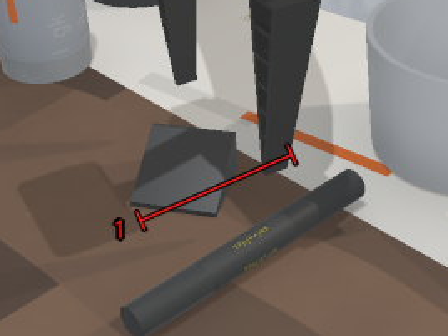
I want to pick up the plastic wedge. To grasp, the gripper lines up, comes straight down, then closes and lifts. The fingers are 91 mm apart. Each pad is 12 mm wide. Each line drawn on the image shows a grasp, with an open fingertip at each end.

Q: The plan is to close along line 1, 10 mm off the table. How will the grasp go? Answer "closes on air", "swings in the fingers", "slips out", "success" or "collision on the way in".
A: slips out
